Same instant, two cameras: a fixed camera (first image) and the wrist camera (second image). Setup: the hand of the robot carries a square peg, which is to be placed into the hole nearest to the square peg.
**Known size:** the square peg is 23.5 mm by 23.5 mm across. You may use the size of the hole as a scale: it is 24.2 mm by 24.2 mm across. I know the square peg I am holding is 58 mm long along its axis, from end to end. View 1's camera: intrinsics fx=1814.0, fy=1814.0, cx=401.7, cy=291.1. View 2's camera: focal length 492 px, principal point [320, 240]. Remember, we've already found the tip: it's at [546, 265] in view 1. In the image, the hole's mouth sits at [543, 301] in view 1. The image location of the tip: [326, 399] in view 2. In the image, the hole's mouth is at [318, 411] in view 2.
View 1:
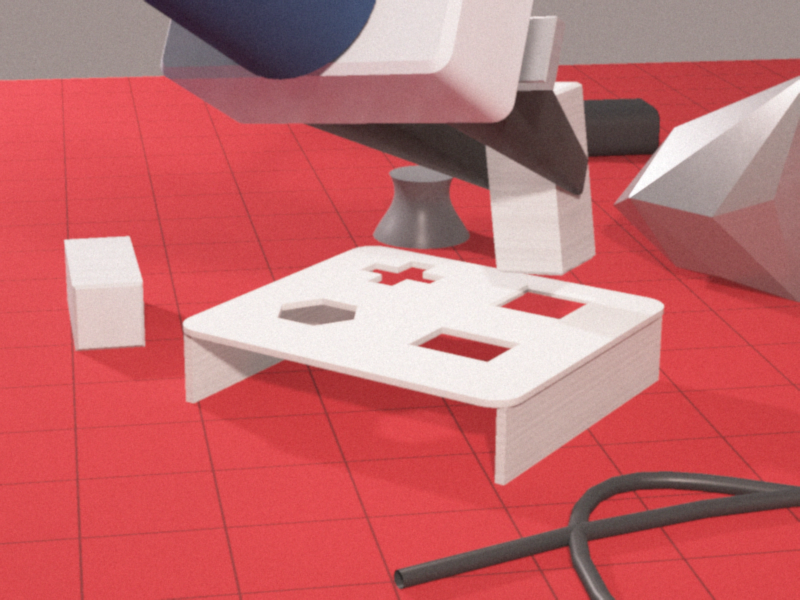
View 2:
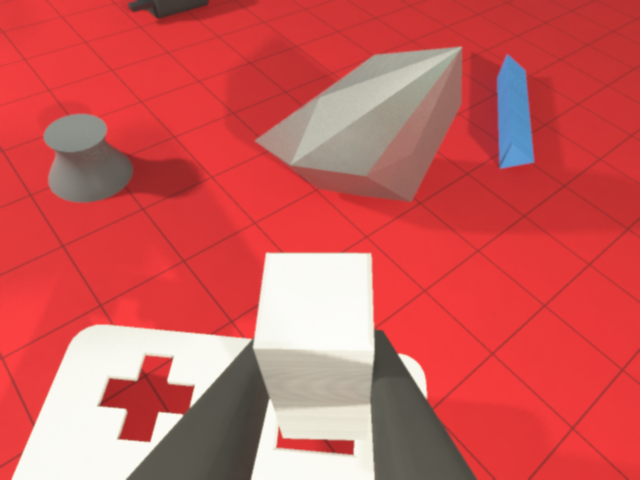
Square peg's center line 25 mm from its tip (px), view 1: [540, 189]
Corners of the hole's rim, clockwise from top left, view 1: [492, 304], [528, 285], [593, 298], [558, 318]
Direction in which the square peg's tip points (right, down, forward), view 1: [0.10, 0.96, 0.24]
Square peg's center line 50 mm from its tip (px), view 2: [317, 313]
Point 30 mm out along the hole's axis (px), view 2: [326, 372]
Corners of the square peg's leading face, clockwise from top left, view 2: [293, 365], [361, 366], [362, 437], [287, 435]
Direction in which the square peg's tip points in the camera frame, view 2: [0.05, 0.63, 0.78]
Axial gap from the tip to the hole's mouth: 13 mm
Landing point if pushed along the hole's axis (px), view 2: [322, 414]
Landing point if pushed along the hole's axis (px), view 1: [545, 303]
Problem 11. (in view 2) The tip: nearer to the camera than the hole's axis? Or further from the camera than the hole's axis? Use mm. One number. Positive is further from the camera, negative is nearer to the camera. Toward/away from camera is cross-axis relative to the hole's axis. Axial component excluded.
-1
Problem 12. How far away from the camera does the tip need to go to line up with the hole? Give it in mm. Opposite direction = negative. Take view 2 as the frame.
1
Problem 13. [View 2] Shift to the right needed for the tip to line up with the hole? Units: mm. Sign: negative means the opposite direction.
-2
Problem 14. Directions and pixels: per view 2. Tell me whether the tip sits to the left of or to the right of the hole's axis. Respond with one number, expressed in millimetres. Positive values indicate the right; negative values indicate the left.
2
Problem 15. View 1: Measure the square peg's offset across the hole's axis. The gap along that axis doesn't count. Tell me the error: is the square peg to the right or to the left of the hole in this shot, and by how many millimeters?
To the right, 1 millimeter
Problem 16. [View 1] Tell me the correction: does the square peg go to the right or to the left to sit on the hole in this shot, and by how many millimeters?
To the left, 1 millimeter
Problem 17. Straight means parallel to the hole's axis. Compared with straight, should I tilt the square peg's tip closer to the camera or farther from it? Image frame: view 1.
Farther from the camera.
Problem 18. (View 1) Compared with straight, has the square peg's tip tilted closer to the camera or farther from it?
Closer to the camera.
